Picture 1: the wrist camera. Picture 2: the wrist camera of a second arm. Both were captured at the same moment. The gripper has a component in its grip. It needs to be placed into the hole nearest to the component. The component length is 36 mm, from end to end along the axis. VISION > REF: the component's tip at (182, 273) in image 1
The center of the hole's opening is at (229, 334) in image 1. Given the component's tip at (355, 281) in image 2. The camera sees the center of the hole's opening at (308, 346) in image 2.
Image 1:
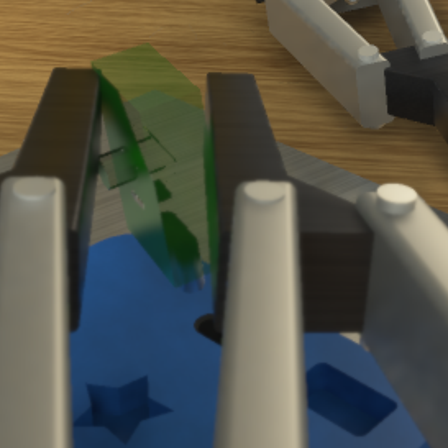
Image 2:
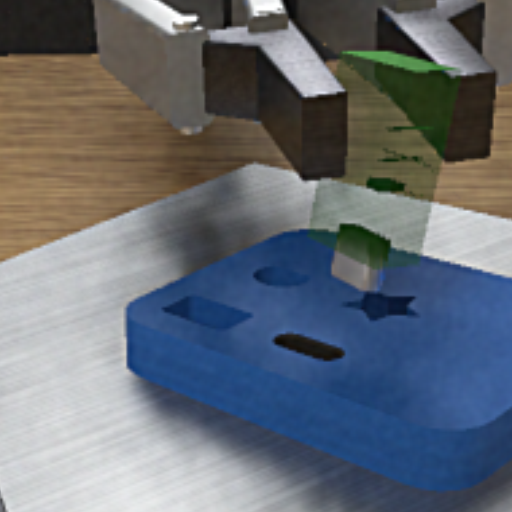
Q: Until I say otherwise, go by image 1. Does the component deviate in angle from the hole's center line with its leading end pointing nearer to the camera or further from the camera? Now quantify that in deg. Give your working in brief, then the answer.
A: Leading end at (182, 273)
30 mm back along its center line: (150, 109)
If it were straight, that would be at (174, 100)
The difference has a component of 6.0 px nearer to the camera
At about 3.11 px/mm, that's 6.0 / 3.11 = 1.9 mm
Its back end leans asin(1.9 / 30) = 4° that way, so its leading end points further from the camera
Answer: 4 degrees further
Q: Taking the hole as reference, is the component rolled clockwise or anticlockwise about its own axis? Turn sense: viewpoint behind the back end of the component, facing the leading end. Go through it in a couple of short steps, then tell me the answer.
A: Across its leading end, its midline runs from (172, 278) to (193, 268)
Matched to the hole, that would run from (174, 280) to (191, 267)
So it's rolled about 19° clockwise
Answer: Clockwise
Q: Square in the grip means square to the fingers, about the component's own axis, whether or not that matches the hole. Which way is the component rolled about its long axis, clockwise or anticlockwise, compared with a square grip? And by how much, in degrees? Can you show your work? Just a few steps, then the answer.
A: Across its leading end, its midline runs from (172, 278) to (193, 268)
Square in the fingers, that would run from (171, 275) to (194, 271)
So it's rolled about 25° anticlockwise
Answer: 25 degrees anticlockwise
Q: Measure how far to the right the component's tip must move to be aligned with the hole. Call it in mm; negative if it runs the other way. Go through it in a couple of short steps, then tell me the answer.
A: Leading end at (182, 273), hole at (229, 334)
Gap along the axis ≈ 11.9 mm
Pushed straight in, it lands at (185, 335)
Its miss has a component of 44.0 px to the left
Scale that way ≈ 6.27 px/mm
Offset = 44.0 / 6.27 = 7.0 mm
Answer: 7.0
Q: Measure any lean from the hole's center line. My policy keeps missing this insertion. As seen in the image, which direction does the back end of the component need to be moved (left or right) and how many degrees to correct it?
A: Right, 7 degrees
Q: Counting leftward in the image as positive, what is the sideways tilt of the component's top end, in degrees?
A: 7°
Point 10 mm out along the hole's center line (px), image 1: (228, 282)
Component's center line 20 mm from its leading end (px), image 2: (378, 161)
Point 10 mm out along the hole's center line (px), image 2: (312, 293)
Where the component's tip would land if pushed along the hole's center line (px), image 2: (349, 345)
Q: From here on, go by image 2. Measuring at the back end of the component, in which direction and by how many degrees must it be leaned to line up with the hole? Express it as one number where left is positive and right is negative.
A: +6°
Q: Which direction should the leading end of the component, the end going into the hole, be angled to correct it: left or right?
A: right
